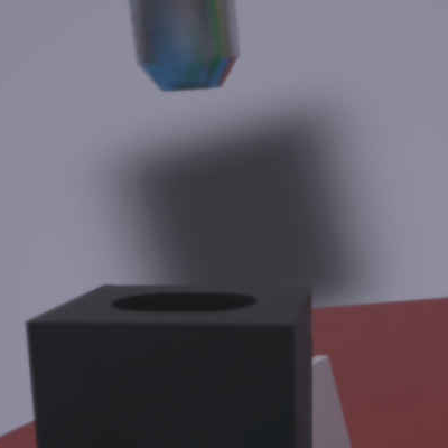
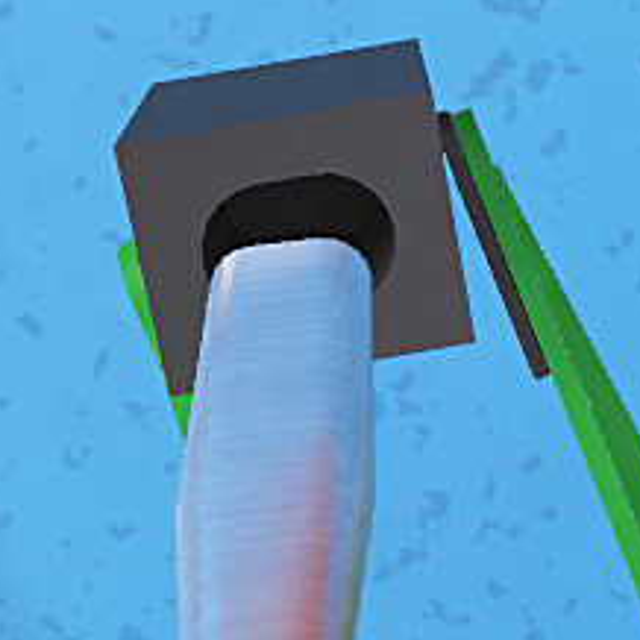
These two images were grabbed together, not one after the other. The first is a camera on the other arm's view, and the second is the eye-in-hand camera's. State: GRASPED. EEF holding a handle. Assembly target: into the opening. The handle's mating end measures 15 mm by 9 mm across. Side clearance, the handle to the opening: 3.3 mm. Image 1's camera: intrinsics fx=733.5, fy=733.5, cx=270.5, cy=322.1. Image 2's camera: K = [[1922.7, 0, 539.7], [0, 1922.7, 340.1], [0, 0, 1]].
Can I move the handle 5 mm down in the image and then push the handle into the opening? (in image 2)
No. Tilt the handle's back end 10.4° up in the image, pivoting on its leading end. Turn it 2.7° counterclockwise, as seen from its back end. Then make that move, and slide it straight in.
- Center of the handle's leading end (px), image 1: x=191, y=88
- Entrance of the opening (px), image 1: x=184, y=301
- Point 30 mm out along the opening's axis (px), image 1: x=175, y=86
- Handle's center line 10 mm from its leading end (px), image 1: x=183, y=13
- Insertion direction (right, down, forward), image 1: [0.02, 0.98, 0.21]
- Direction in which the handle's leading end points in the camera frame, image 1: [0.07, 0.92, 0.38]
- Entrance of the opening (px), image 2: x=299, y=246
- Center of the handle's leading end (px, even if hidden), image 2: x=292, y=268
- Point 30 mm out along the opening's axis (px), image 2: x=291, y=320
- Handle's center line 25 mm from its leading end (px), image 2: x=284, y=392
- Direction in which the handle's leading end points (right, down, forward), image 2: [-0.09, -0.45, 0.89]
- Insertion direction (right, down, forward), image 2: [-0.10, -0.28, 0.95]
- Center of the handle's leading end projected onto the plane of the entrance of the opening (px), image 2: x=299, y=200
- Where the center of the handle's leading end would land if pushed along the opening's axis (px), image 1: x=199, y=295
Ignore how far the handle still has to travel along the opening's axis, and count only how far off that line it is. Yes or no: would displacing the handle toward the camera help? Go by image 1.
Yes
